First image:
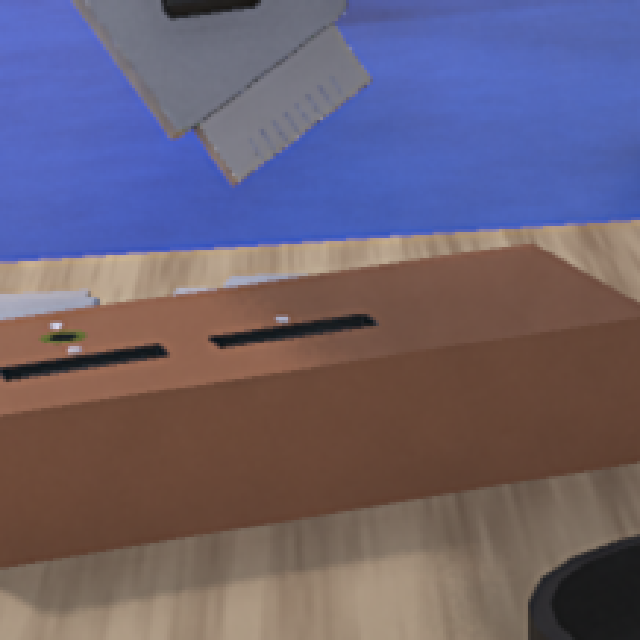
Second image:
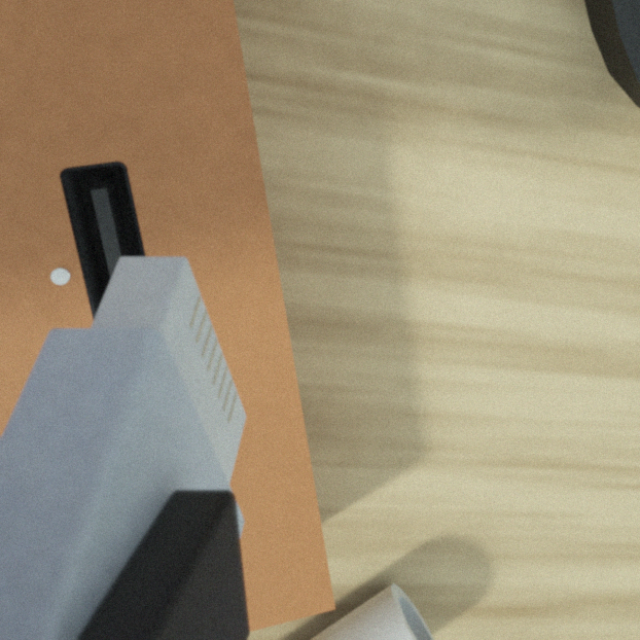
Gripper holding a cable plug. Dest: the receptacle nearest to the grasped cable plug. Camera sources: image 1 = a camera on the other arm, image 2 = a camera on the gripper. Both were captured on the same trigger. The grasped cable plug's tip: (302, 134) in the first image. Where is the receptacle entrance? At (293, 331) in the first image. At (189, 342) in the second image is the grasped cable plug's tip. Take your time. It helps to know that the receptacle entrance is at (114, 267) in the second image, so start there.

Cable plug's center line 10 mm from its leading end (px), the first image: (261, 75)
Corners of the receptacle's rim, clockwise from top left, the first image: (209, 337), (363, 314), (377, 324), (220, 348)
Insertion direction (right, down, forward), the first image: [0.08, 0.90, 0.43]
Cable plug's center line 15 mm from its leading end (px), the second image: (143, 486)
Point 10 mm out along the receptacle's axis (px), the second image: (106, 292)
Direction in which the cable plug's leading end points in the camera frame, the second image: [0.00, -0.72, 0.70]
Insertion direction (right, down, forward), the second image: [-0.31, -0.26, 0.92]
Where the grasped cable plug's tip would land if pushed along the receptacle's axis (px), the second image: (195, 252)
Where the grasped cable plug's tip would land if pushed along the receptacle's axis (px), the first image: (313, 347)
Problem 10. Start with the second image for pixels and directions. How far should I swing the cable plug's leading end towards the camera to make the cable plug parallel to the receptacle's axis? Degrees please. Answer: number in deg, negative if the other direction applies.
-33.6
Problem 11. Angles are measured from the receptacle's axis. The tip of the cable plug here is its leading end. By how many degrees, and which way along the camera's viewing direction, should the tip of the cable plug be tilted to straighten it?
33.6° away from the camera
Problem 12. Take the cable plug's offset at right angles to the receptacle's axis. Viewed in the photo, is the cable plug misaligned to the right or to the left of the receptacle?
Right
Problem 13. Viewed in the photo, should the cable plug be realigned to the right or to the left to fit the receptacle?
Left
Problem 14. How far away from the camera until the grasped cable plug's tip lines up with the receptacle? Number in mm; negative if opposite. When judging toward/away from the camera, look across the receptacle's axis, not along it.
3.5
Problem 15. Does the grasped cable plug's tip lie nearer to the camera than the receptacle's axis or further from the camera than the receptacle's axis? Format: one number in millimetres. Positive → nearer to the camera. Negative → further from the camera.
3.5
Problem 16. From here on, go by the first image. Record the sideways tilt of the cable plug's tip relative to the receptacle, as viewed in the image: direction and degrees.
Right, 32.6°
